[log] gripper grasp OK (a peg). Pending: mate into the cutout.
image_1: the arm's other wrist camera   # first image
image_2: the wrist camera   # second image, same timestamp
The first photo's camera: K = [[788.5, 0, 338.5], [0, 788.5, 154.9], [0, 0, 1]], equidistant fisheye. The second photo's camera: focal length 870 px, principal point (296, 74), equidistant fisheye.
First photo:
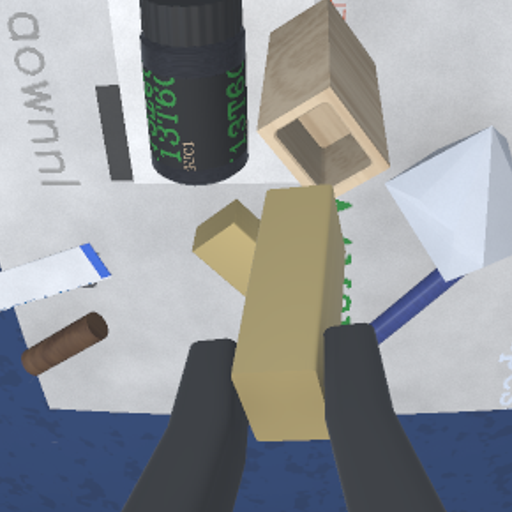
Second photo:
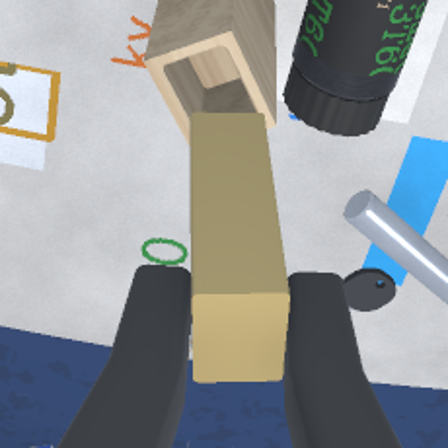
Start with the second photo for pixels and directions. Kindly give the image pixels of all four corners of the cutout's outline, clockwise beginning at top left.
(160, 67), (224, 46), (259, 120), (199, 139)
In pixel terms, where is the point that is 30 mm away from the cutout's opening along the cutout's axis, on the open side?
(202, 175)
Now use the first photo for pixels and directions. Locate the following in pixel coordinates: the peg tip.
(306, 223)
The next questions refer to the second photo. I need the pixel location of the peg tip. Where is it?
(226, 155)
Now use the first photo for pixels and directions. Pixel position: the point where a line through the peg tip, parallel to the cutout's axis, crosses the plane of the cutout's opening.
(308, 160)
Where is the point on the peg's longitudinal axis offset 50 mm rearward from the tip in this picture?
(284, 402)
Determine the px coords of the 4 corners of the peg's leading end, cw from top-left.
(265, 189), (332, 183), (346, 254), (283, 259)
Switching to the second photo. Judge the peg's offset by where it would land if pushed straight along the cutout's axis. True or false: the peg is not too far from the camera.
True
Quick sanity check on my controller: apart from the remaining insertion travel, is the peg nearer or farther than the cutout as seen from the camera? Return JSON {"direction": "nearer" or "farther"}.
{"direction": "nearer"}
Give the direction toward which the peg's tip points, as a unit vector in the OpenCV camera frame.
[-0.10, -0.49, 0.86]
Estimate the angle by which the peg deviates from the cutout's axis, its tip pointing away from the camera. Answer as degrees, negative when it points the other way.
2.7
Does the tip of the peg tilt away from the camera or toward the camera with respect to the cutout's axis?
Away
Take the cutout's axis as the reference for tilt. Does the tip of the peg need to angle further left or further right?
Further right
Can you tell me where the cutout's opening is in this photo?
(211, 94)
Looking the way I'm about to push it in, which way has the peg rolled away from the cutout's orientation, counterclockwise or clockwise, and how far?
Clockwise, 24.7°.
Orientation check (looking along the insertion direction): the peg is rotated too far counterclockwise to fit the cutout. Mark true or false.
False
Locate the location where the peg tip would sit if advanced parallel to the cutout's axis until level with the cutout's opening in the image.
(231, 86)
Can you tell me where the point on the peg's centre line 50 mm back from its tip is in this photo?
(239, 334)
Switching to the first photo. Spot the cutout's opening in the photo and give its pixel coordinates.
(324, 149)
